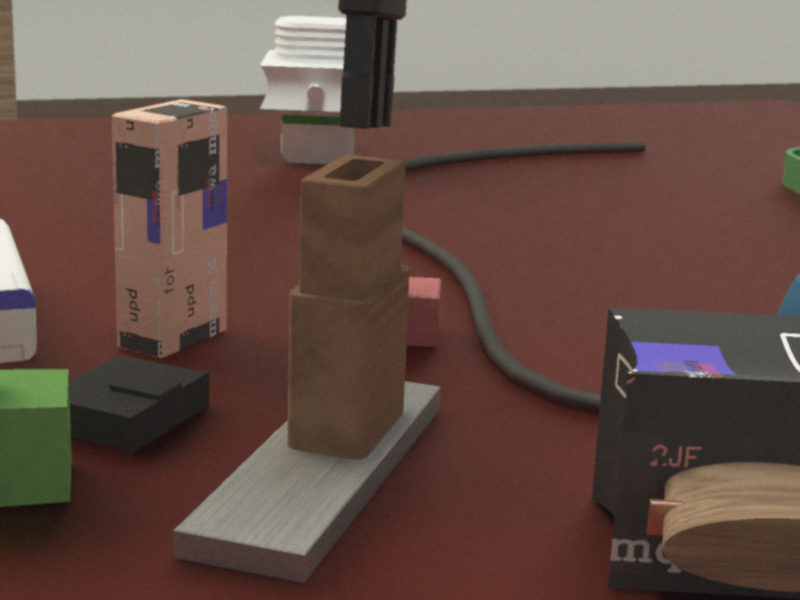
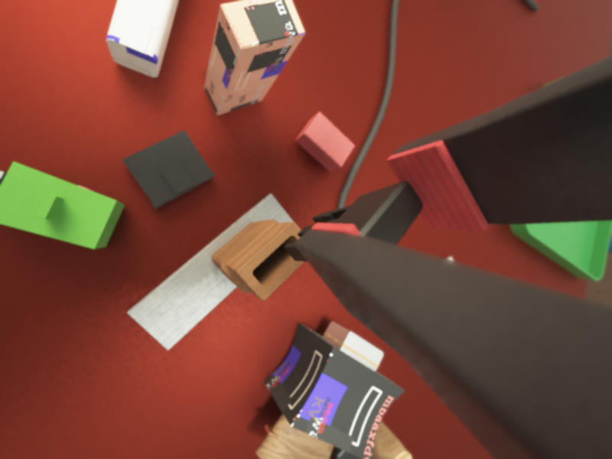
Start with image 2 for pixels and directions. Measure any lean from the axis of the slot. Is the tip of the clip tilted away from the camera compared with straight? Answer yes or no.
no

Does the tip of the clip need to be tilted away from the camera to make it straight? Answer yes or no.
yes

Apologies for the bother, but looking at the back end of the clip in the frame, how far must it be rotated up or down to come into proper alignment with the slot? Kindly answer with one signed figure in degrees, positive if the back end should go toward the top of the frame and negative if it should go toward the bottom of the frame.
-7°

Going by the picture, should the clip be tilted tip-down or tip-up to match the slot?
tip-up

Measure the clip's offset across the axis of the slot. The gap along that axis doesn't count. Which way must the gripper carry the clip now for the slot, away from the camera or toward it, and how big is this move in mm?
Toward the camera, 6.2 mm.

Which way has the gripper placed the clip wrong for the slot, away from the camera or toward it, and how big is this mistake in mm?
Away from the camera, 6.2 mm.

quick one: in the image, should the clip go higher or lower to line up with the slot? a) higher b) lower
b

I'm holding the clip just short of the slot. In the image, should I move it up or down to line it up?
down
